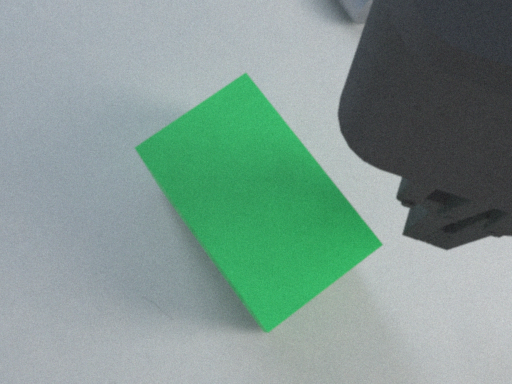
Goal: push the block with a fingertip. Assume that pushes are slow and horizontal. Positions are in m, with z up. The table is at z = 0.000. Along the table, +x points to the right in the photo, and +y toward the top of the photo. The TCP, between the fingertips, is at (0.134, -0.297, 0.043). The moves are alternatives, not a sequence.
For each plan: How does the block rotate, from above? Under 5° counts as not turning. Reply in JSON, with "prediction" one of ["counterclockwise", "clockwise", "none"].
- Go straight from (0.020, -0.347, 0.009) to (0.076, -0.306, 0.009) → {"prediction": "counterclockwise"}
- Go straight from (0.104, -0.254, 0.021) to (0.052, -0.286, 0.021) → {"prediction": "counterclockwise"}
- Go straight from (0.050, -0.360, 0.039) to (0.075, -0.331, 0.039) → {"prediction": "counterclockwise"}
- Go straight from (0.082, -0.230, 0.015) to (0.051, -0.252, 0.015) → {"prediction": "counterclockwise"}
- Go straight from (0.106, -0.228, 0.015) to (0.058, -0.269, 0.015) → {"prediction": "counterclockwise"}
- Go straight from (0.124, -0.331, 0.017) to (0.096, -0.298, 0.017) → {"prediction": "counterclockwise"}
